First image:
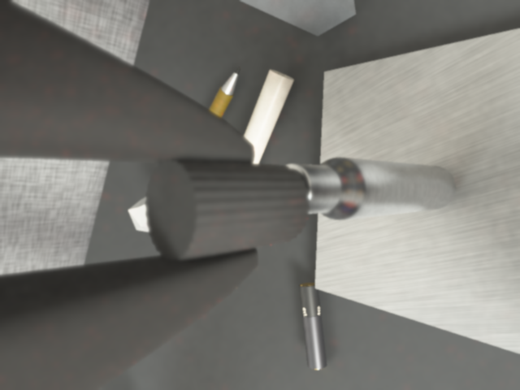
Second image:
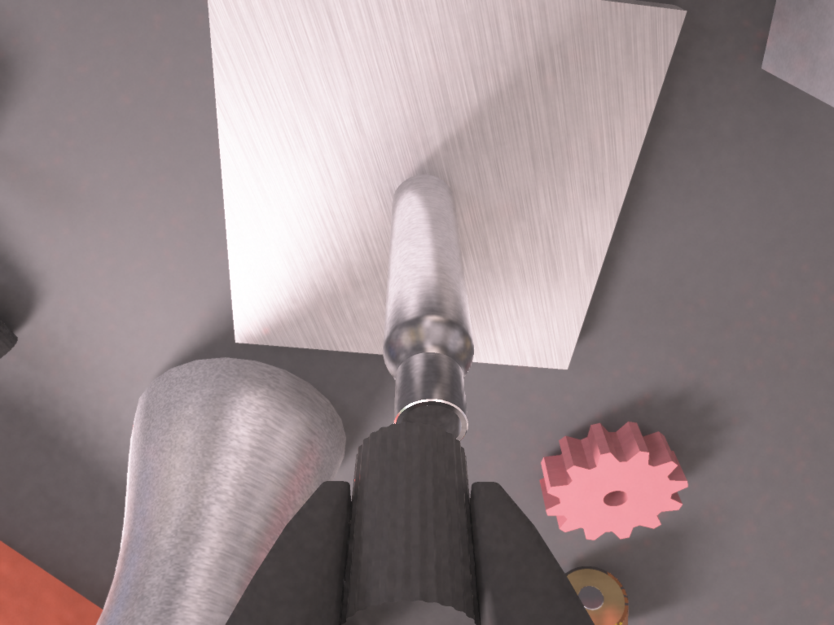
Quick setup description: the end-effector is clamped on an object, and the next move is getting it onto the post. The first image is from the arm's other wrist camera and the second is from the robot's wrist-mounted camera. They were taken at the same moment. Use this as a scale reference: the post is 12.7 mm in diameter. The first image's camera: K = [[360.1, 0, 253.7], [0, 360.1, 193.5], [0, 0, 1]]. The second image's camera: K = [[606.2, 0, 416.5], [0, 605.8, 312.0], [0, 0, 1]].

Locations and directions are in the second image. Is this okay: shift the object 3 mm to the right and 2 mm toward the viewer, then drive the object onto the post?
Yes. It's already straight, so go ahead.
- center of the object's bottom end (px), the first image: (279, 203)
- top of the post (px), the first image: (290, 189)
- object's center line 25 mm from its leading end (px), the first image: (185, 208)
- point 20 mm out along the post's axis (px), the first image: (226, 190)
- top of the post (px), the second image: (431, 427)
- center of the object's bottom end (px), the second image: (411, 460)
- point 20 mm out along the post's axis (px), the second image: (434, 530)
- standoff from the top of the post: 6 mm
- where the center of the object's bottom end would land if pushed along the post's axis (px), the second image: (411, 433)
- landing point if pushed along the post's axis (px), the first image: (295, 202)
